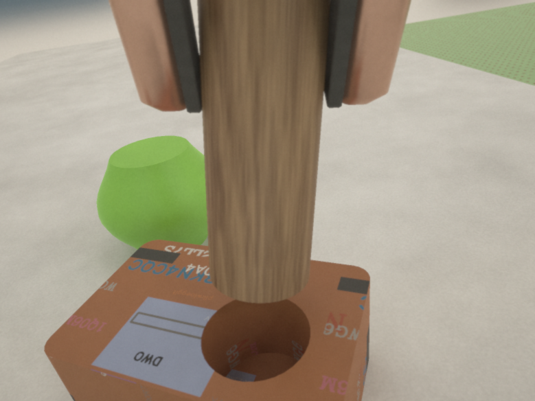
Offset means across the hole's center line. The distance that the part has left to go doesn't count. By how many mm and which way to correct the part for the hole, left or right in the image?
2.8 mm left

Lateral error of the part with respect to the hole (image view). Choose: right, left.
Right

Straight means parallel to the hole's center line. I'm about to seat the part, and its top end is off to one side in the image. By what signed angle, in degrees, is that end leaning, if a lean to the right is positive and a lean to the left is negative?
9°

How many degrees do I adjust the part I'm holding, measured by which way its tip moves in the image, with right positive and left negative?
9°

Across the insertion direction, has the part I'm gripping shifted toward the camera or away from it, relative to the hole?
It has shifted away from the camera.

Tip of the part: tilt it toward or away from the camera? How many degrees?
Away, 5°

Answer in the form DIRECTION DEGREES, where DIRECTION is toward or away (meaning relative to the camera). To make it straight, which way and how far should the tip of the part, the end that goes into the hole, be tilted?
away 5

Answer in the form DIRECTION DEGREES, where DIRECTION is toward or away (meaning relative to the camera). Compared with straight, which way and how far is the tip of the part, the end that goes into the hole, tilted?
toward 5
